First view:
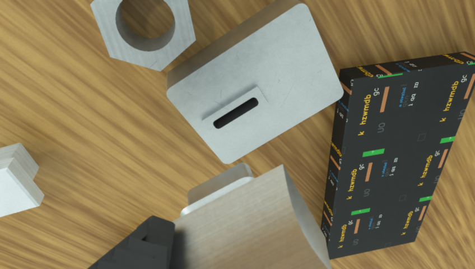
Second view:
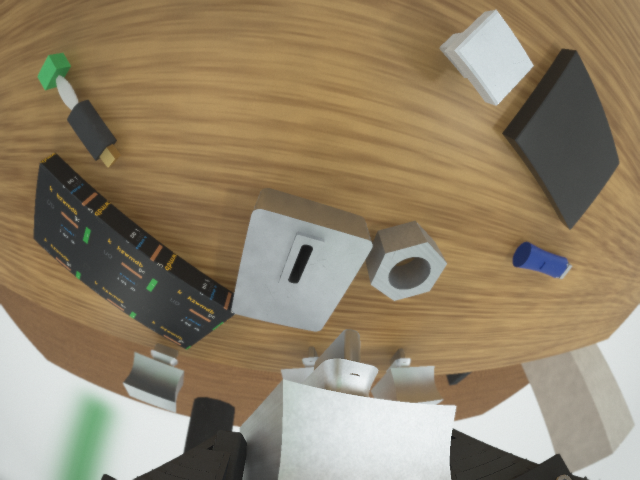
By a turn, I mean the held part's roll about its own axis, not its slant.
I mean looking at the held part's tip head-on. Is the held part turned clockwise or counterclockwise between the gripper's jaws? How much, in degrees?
25 degrees counterclockwise

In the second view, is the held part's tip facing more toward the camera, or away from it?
away

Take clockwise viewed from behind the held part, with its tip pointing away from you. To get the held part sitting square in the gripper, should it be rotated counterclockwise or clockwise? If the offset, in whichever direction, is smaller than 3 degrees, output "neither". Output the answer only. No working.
counterclockwise

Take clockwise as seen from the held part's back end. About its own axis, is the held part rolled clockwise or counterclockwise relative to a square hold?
clockwise
